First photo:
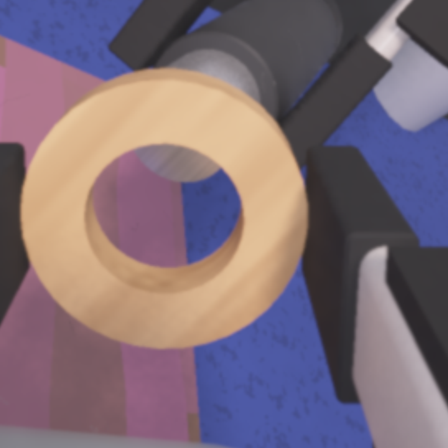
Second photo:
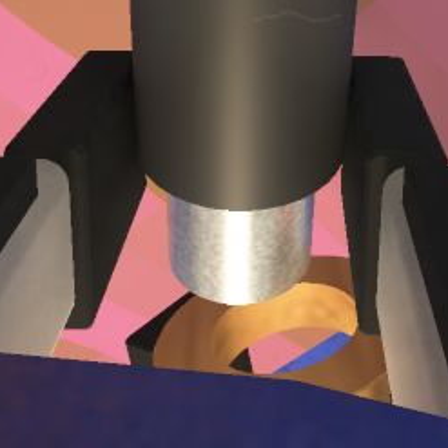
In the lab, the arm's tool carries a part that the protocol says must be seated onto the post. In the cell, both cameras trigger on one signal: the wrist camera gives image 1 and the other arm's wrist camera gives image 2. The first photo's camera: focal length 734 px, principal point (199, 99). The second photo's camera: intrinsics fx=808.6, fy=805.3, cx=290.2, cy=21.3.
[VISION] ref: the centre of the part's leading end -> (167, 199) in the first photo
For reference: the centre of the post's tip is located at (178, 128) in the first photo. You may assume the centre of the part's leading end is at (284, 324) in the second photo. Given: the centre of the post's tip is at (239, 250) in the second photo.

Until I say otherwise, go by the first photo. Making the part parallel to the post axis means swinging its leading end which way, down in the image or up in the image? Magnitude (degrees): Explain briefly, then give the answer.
Leading end at (167, 199)
10 mm back along its center line: (163, 223)
If it were straight, that would be at (142, 225)
The difference has a component of 3.4 px up in the image
At about 6.02 px/mm, that's 3.4 / 6.02 = 0.6 mm
Its rear end leans asin(0.6 / 10) = 3° that way, so its leading end points down in the image
So: up, 3°

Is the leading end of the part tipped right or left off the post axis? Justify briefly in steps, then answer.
Leading end at (167, 199)
10 mm back along its center line: (163, 223)
If it were straight, that would be at (142, 225)
The difference has a component of 19.8 px right
At about 6.18 px/mm, that's 19.8 / 6.18 = 3.2 mm
Its rear end leans asin(3.2 / 10) = 19° that way, so its leading end points left
So: left

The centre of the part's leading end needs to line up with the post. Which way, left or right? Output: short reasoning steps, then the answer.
Leading end at (167, 199), post at (178, 128)
Gap along the axis ≈ 17.3 mm
Pushed straight on, it lands at (201, 162)
Its miss has a component of 23.8 px right
Scale that way ≈ 5.11 px/mm
Offset = 23.8 / 5.11 = 4.7 mm
So: left

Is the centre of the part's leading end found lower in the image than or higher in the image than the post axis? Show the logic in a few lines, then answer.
Leading end at (167, 199), post at (178, 128)
Gap along the axis ≈ 17.3 mm
Pushed straight on, it lands at (201, 162)
Its miss has a component of 31.1 px down in the image
Scale that way ≈ 5.09 px/mm
Offset = 31.1 / 5.09 = 6.1 mm
So: lower

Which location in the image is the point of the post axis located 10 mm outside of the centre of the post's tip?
(157, 146)

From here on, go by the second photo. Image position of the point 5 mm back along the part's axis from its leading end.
(290, 351)

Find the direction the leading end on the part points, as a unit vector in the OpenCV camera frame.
[-0.18, -0.96, -0.21]

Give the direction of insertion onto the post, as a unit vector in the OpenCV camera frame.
[0.04, -0.89, -0.45]

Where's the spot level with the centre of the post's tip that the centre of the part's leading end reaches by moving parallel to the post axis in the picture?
(289, 242)
